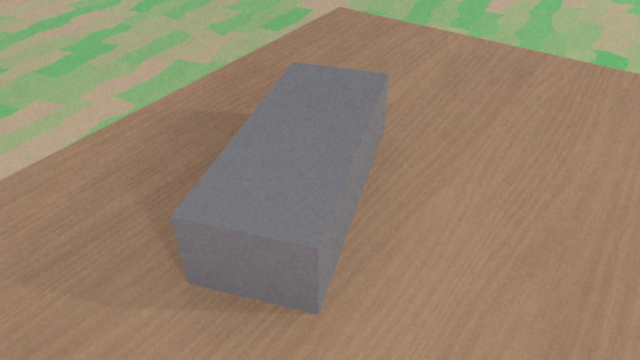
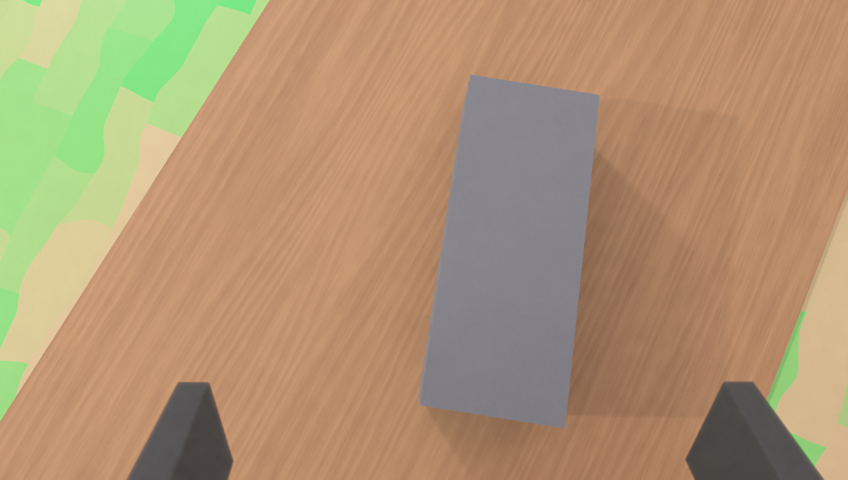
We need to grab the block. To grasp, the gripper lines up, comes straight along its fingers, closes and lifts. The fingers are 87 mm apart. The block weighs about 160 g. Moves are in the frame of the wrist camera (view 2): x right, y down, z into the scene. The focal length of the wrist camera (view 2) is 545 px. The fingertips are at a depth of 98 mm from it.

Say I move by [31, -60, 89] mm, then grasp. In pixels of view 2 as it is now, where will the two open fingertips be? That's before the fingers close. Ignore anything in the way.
[410, 159] and [661, 162]

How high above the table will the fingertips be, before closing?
39 mm

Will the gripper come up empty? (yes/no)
yes

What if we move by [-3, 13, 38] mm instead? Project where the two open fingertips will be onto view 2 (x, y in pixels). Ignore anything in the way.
[267, 423] and [613, 422]

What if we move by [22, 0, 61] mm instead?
[375, 353] and [671, 353]

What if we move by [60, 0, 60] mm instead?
[506, 354] and [802, 354]

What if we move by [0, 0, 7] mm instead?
[235, 412] and [685, 411]

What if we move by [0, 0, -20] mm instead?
[170, 472] and [772, 469]

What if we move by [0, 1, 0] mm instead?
[222, 432] and [702, 431]
